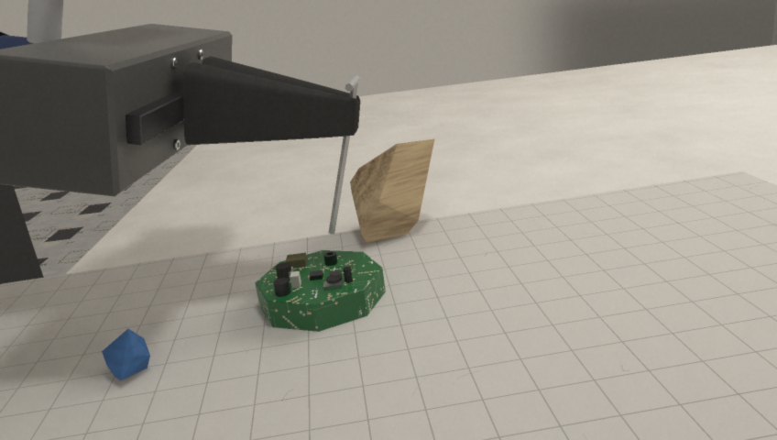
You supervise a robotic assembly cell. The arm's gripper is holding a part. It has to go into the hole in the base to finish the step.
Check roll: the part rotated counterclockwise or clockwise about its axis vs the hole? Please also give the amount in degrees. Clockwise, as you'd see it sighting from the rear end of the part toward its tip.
Hard to tell from this view: probably between 22 degrees clockwise and 44 degrees counterclockwise. I'd look again from closer, or from another side.
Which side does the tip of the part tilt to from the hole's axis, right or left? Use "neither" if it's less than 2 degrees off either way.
Left
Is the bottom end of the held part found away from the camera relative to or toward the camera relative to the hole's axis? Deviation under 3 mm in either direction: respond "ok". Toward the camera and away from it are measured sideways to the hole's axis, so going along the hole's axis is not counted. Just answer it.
ok
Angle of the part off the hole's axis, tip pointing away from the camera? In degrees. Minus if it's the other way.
2
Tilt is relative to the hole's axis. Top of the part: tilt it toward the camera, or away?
Away
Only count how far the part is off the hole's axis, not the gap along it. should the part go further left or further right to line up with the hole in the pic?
further left
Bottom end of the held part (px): [331, 233]
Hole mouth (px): [329, 253]
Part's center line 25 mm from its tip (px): [338, 185]
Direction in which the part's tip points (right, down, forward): [-0.17, 0.92, 0.34]
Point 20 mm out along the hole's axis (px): [323, 216]
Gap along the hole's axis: 10.3 mm
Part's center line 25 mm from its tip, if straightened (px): [324, 185]
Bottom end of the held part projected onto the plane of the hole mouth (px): [334, 252]
